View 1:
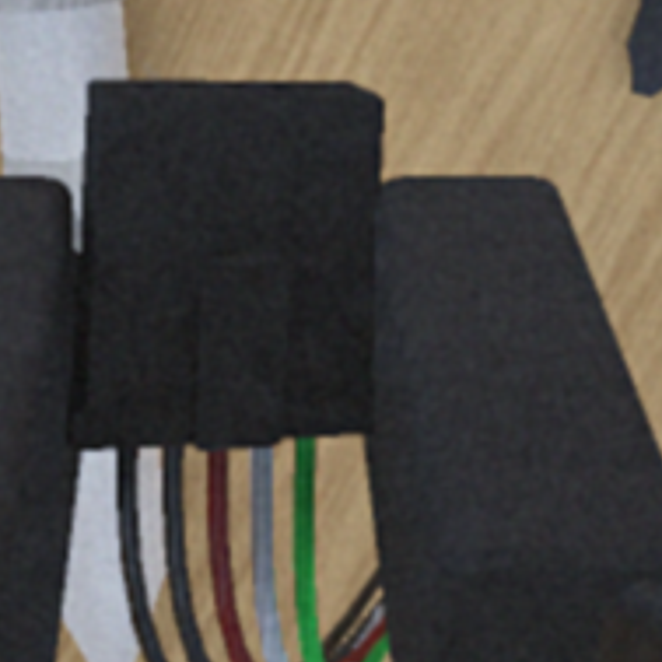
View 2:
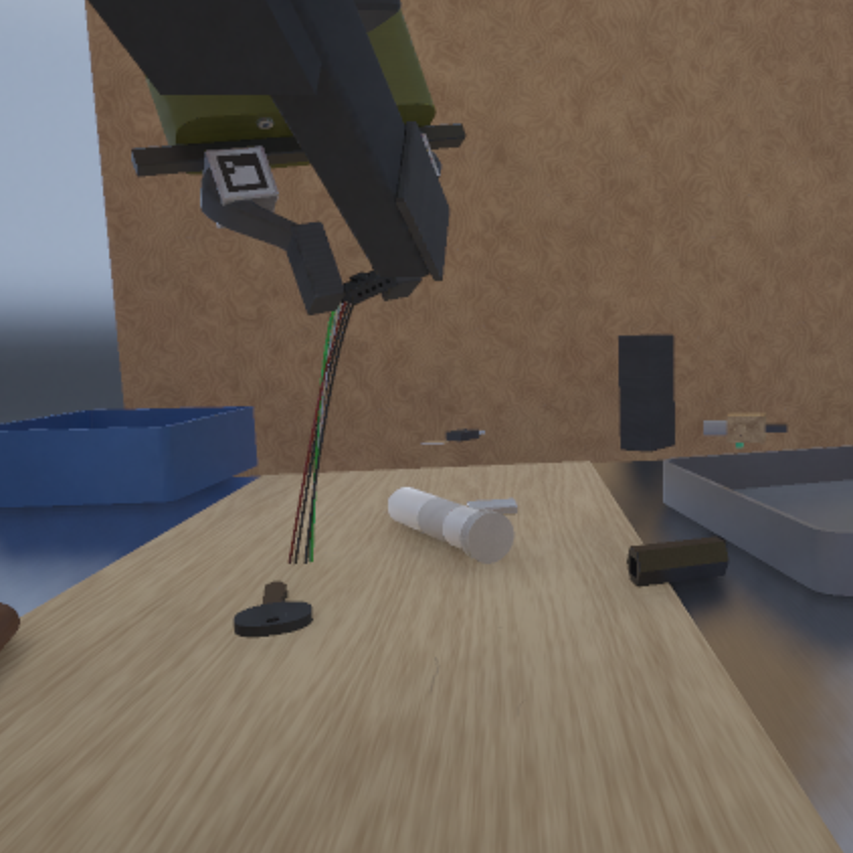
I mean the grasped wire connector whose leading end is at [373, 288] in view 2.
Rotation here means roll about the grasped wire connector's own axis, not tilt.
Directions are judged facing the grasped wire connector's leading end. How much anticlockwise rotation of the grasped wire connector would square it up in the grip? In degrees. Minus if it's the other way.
-15
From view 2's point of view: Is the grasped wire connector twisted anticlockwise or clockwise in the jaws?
anticlockwise
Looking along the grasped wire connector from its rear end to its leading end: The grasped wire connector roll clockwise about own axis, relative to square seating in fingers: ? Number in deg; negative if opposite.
15
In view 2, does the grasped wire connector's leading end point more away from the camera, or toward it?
toward
